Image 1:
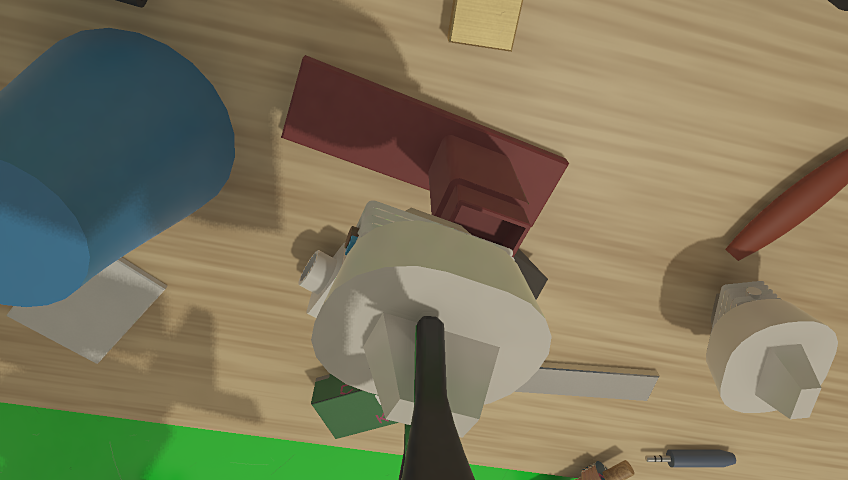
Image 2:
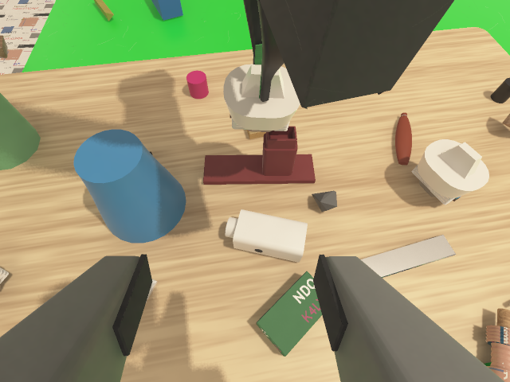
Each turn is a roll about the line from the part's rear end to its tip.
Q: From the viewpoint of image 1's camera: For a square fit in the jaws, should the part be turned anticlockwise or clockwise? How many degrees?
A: anticlockwise, 16 degrees
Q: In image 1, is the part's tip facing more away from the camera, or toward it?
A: away
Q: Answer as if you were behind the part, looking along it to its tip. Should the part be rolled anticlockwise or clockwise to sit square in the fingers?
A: anticlockwise
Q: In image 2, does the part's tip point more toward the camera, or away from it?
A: away
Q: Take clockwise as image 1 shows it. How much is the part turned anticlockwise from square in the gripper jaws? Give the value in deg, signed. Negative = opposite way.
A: -16
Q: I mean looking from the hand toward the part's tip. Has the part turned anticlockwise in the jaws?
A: no
